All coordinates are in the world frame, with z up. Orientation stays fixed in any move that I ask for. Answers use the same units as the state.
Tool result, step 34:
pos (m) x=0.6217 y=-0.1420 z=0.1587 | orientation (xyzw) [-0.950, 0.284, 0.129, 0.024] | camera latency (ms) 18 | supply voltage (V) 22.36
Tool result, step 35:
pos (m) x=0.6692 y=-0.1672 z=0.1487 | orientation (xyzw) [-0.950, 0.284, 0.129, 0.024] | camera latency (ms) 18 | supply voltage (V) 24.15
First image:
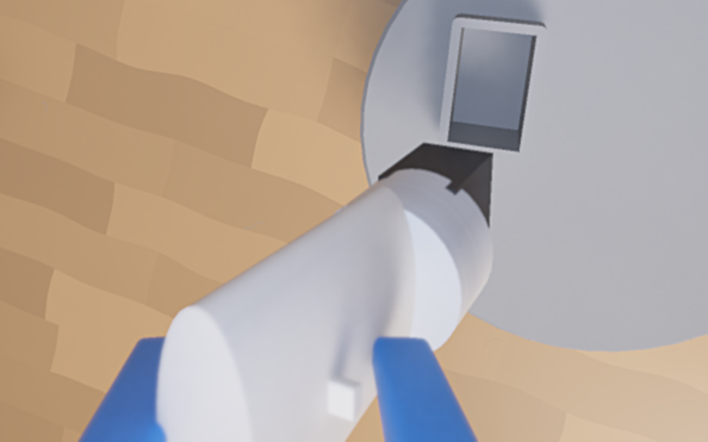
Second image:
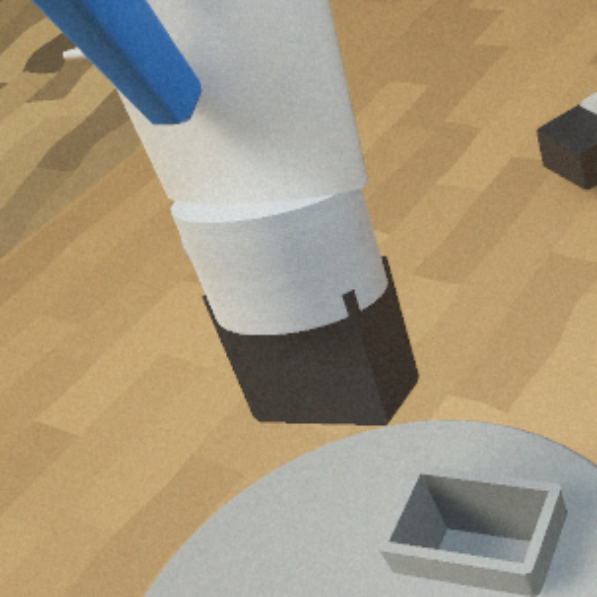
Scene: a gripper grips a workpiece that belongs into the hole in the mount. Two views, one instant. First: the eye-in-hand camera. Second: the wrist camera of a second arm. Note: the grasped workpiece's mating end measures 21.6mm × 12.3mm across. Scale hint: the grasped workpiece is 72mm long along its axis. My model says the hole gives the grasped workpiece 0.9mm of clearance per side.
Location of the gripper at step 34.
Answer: x=0.6217 y=-0.1420 z=0.1587
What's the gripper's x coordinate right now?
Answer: 0.6692
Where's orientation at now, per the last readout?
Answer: [-0.950, 0.284, 0.129, 0.024]
